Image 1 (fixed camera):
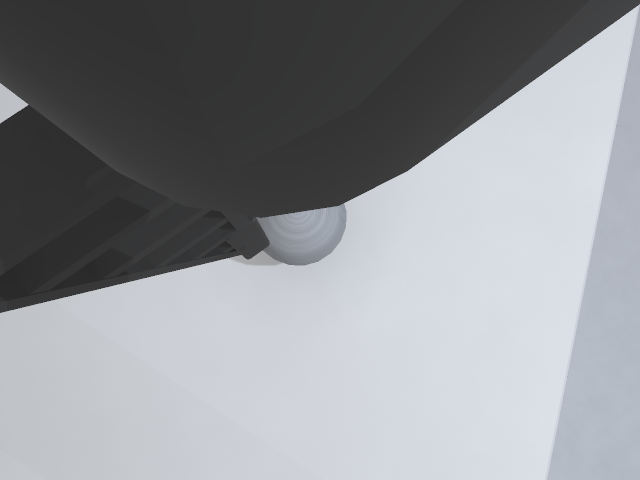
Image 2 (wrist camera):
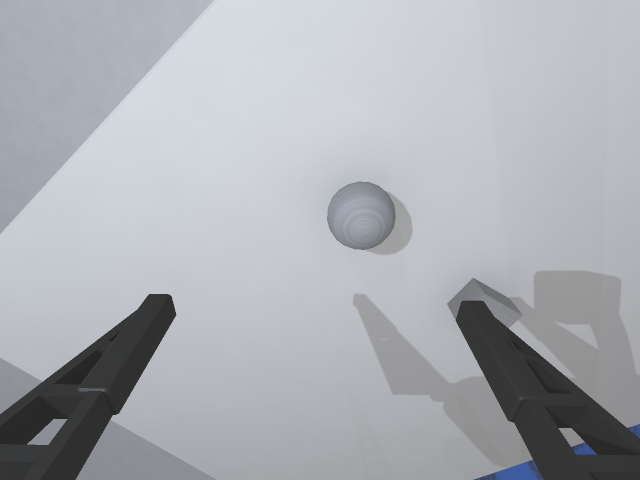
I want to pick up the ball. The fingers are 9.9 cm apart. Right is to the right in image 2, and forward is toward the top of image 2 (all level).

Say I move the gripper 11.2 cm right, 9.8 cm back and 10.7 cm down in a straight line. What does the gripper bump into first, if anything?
Nothing
